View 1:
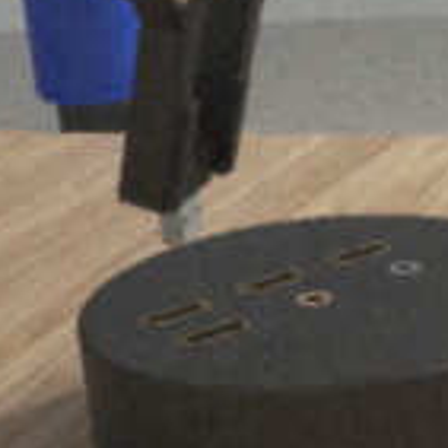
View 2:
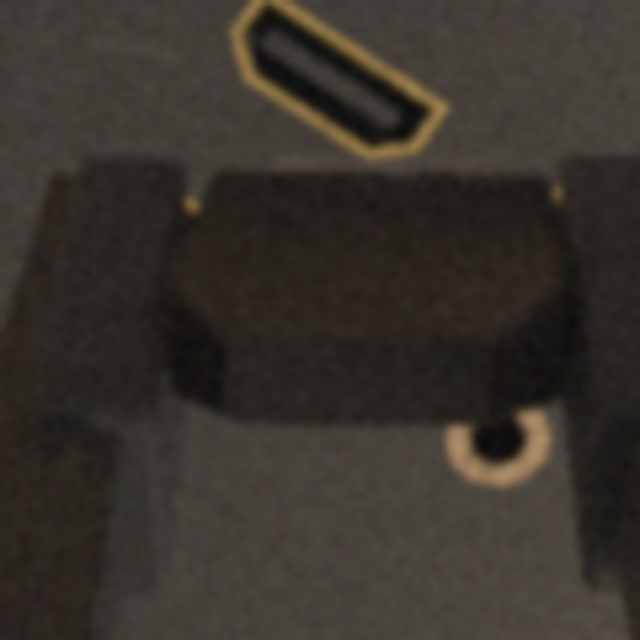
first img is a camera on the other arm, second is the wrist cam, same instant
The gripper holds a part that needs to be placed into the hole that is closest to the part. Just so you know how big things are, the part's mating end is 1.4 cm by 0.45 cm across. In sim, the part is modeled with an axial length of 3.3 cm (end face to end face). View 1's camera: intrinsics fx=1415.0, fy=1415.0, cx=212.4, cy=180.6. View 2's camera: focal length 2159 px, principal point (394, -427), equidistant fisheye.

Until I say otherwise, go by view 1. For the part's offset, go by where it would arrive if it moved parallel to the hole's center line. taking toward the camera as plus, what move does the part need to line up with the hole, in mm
+2.4 mm
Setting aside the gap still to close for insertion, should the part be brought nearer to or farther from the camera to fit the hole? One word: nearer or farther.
nearer
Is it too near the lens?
No
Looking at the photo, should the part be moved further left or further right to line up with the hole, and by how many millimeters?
Further left, 4.2 mm
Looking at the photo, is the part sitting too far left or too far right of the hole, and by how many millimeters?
Too far right, 4.2 mm
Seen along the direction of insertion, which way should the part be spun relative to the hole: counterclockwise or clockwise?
It should be spun clockwise.
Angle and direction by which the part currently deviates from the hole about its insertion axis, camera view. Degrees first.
34.2° counterclockwise
